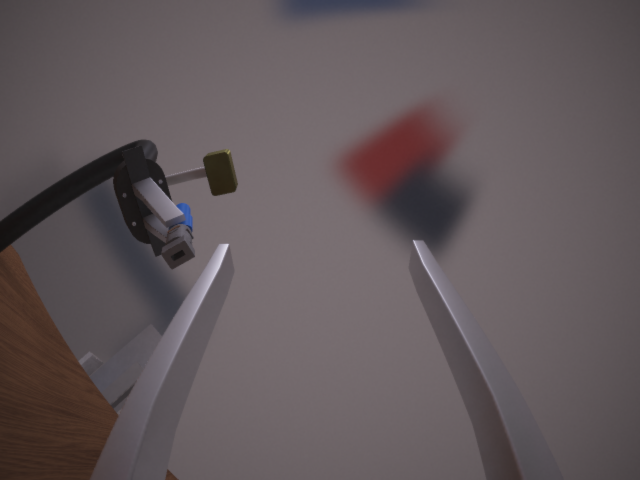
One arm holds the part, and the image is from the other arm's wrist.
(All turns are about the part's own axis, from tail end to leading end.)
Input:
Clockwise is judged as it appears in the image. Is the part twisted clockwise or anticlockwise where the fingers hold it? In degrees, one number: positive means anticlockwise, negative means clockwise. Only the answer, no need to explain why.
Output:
14
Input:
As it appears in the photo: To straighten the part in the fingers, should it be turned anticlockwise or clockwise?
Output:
clockwise
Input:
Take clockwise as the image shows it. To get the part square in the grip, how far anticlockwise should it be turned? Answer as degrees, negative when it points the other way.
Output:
-14
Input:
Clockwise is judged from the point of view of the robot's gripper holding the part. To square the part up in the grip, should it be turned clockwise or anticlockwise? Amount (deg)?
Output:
14° anticlockwise
